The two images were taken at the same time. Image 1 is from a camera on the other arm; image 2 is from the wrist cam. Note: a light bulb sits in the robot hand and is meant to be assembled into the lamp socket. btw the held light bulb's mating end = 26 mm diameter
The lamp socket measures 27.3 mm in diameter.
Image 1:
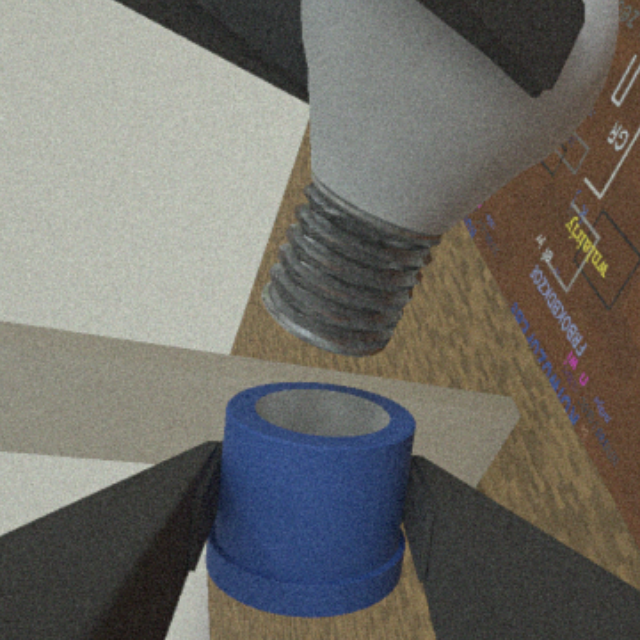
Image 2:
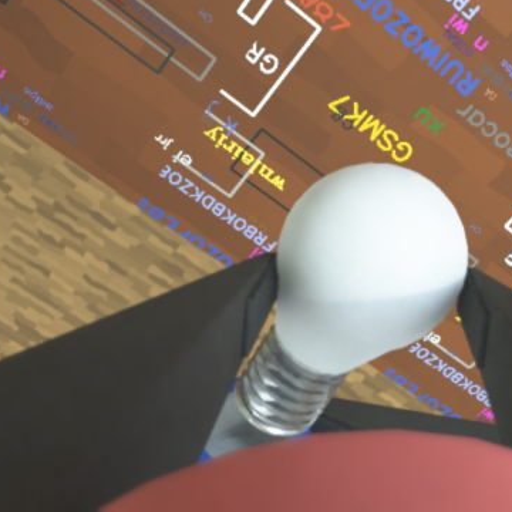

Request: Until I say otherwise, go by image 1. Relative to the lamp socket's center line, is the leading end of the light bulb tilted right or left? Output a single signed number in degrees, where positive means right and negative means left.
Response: -16

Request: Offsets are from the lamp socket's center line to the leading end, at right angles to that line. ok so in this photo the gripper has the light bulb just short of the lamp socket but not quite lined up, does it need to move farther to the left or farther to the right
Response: farther to the right

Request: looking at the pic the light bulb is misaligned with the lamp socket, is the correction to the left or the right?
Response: to the right

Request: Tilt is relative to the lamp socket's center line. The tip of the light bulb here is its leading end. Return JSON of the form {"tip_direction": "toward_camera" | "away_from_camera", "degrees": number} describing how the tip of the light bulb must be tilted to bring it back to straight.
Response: {"tip_direction": "toward_camera", "degrees": 12}

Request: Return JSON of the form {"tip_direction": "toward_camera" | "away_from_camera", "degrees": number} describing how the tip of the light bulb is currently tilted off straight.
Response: {"tip_direction": "away_from_camera", "degrees": 12}

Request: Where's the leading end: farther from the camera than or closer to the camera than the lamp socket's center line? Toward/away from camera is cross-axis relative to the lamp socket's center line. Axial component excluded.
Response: Closer

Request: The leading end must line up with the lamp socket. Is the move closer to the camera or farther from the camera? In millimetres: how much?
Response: Farther, 8 mm

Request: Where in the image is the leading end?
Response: [324, 320]

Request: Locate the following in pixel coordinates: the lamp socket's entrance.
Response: [323, 411]

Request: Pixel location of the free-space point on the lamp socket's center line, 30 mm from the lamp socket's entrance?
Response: [340, 266]

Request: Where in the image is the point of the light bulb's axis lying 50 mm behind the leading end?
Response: [442, 65]

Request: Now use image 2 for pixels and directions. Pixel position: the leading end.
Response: [275, 401]

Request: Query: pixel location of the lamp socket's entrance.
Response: [247, 426]

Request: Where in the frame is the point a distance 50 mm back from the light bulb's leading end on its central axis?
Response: [362, 273]

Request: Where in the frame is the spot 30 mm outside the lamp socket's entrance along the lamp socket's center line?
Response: [259, 363]

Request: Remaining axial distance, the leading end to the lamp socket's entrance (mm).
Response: 21 mm

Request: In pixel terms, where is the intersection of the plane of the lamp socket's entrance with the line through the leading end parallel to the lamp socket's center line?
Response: [266, 443]

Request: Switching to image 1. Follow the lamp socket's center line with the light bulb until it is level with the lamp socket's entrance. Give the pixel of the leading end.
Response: [312, 424]

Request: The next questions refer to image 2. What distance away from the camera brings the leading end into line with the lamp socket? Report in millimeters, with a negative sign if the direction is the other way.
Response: +5

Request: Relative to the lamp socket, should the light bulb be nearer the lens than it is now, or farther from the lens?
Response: Farther

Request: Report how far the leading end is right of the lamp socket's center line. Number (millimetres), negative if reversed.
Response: +6

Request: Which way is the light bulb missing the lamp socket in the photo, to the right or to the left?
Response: It's missing it to the right.
